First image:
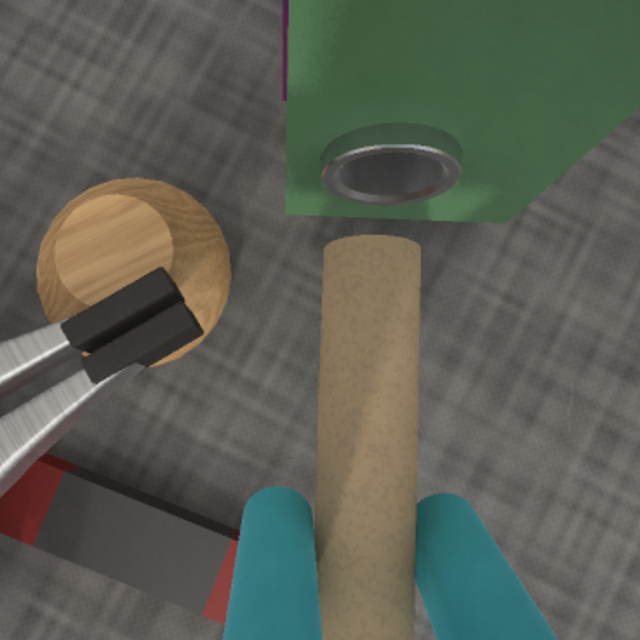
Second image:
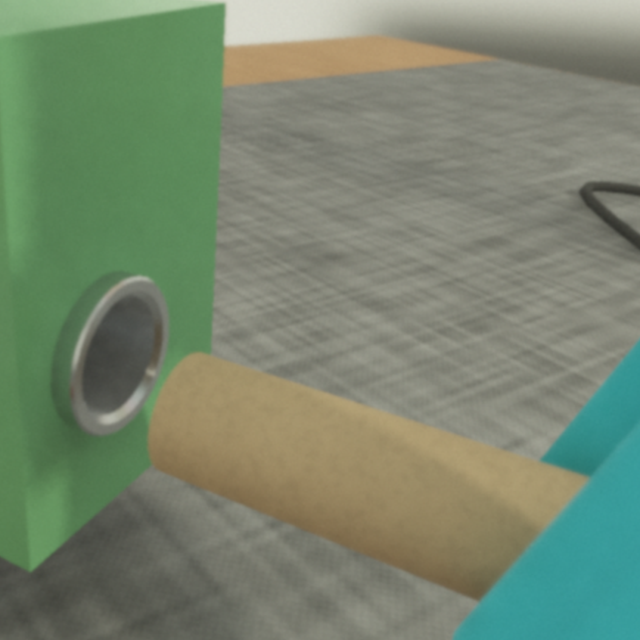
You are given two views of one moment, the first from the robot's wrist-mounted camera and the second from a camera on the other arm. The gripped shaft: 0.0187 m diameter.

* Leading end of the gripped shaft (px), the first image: (371, 250)
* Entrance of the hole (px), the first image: (389, 180)
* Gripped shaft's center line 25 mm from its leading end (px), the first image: (368, 378)
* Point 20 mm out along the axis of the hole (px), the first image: (387, 284)
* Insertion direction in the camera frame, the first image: [0.04, -1.00, 0.09]
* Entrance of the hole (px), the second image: (125, 357)
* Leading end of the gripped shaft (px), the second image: (183, 412)
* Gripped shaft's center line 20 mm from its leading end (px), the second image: (304, 456)
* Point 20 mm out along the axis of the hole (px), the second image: (236, 396)
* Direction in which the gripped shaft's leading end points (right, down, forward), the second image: [-0.85, -0.25, 0.46]
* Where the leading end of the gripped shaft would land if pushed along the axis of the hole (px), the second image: (116, 387)
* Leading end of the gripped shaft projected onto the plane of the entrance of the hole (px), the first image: (373, 188)

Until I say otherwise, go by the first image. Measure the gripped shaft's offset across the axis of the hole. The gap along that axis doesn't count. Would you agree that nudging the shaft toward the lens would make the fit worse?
No

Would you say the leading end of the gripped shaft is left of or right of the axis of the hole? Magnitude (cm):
0.30 cm left

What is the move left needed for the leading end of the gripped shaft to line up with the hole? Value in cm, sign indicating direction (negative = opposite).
-0.30

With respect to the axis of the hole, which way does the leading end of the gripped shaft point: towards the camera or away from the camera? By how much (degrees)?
0°

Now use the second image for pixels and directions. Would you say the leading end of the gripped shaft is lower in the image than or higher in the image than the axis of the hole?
Lower

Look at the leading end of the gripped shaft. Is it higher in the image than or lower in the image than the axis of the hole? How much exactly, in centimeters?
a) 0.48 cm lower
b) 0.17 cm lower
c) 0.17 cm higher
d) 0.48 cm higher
a
